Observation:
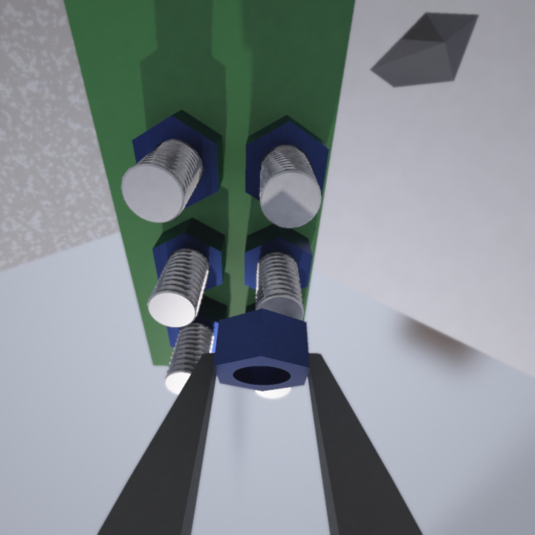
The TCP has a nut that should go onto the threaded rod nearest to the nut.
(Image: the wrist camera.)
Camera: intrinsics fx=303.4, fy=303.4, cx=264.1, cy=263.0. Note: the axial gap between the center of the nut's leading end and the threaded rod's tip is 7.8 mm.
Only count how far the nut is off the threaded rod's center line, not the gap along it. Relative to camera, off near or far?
Far
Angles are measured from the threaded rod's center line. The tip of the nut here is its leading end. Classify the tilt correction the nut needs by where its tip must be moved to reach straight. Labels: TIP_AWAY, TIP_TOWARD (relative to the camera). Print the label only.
TIP_AWAY
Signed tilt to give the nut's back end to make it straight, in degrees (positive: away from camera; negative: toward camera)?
-17.9°
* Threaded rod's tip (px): (279, 314)
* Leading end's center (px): (262, 332)
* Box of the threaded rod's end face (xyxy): [257, 297, 302, 330]
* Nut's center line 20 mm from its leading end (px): (261, 375)
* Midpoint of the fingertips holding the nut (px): (262, 358)
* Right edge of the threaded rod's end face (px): (302, 314)
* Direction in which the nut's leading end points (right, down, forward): [0.02, -0.78, 0.62]
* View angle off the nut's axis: 64.1°
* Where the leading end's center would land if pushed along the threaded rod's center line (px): (263, 320)
